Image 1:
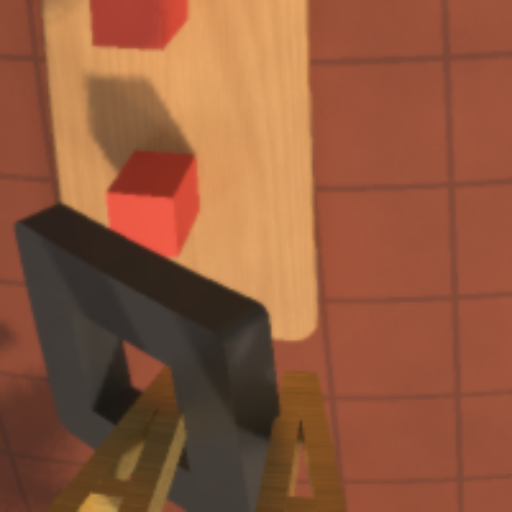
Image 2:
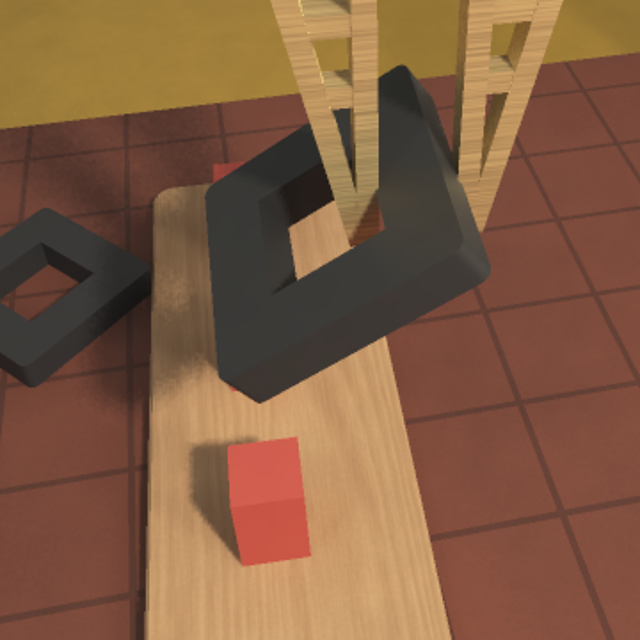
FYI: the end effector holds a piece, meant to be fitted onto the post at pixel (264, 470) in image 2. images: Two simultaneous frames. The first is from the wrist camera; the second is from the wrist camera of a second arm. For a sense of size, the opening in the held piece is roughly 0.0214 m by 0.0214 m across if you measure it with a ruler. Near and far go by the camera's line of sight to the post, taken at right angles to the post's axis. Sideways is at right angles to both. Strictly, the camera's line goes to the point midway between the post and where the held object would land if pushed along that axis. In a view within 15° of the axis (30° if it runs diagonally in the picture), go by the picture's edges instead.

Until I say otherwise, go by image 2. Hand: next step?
Swing the piece's back end 32.8° to the right and 5.1° further from the camera, pivoting on its leading end. Move the piece 18.7 mm to the left and 5.9 mm nearer to the camera. Then guide it straight on.
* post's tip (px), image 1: (141, 225)
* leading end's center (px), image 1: (170, 364)
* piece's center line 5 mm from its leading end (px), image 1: (146, 379)
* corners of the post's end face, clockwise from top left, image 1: (105, 192), (172, 198), (178, 257), (112, 251)
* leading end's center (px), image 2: (347, 242)
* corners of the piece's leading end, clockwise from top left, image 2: (234, 214), (431, 92), (495, 277), (254, 408)
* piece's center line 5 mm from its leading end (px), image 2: (330, 226)
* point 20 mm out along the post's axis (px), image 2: (255, 408)
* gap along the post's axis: 53.5 mm
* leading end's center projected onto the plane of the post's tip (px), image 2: (355, 435)
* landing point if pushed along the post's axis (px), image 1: (231, 209)

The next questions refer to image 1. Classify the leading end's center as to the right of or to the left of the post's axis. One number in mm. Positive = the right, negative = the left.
14.6
